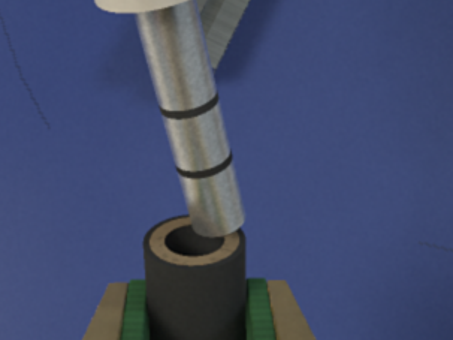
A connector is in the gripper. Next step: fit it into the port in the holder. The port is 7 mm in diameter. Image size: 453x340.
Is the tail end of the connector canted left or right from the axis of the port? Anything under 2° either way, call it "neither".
left
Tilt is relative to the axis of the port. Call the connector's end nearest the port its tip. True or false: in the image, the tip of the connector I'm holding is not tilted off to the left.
True
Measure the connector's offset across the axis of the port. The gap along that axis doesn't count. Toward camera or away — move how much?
2 mm toward the camera.
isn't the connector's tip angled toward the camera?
no
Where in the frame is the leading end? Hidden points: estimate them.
[220, 226]
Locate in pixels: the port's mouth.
[194, 240]
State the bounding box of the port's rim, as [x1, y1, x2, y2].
[164, 224, 224, 257]
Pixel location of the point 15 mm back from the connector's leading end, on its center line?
[192, 115]
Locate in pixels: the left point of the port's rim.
[164, 241]
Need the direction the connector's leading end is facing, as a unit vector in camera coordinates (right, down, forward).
[0.21, 0.81, 0.55]
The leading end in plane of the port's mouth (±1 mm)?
yes
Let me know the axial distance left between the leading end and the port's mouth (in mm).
1
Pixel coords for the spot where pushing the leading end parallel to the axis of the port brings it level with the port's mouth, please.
[220, 230]
